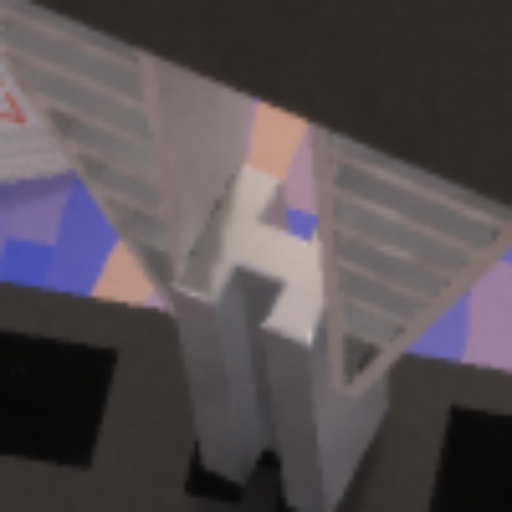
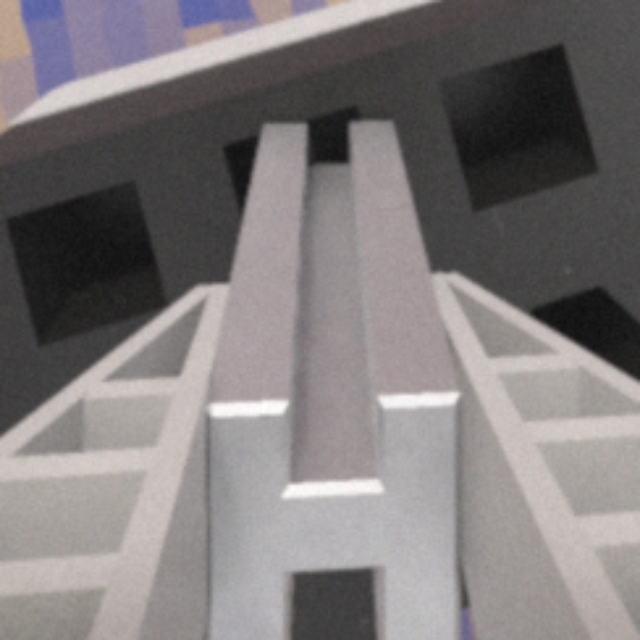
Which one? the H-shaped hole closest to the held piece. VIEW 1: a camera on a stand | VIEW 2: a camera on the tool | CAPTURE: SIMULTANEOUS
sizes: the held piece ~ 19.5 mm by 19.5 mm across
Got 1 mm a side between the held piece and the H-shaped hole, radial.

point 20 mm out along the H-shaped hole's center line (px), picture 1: (270, 378)
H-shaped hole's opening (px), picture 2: (308, 193)
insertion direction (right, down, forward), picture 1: [0.07, 0.46, 0.89]
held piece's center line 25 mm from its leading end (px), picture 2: (330, 271)
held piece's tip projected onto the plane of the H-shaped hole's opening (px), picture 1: (296, 441)
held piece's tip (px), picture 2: (328, 185)
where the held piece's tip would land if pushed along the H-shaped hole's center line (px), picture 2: (328, 183)
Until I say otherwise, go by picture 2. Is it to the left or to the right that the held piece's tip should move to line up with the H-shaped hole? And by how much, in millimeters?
3.1 mm left
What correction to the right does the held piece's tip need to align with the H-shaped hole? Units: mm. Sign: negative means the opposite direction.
-3.1
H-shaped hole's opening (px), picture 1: (272, 440)
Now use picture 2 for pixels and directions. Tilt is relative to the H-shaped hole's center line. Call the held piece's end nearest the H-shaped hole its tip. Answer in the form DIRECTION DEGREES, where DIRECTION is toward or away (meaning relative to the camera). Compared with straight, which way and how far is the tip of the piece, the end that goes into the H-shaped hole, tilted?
toward 4
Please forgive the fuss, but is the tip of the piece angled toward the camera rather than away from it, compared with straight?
Yes
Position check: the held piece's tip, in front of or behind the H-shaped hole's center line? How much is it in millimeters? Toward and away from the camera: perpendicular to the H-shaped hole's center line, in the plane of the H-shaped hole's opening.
1.3 mm in front
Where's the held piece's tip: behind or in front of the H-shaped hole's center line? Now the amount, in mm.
1.3 mm in front
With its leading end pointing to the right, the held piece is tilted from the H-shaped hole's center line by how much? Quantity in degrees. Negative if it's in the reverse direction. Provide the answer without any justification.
1
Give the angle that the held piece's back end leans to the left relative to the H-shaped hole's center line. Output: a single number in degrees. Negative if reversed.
1
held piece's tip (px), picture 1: (296, 438)
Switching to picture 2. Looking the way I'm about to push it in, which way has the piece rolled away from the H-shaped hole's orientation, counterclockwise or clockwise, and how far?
Clockwise, 15°.
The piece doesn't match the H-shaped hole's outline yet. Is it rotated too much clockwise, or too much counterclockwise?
It's rotated too much clockwise.
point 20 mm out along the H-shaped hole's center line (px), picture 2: (308, 249)
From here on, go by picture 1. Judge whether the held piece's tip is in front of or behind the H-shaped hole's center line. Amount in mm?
0.2 mm in front
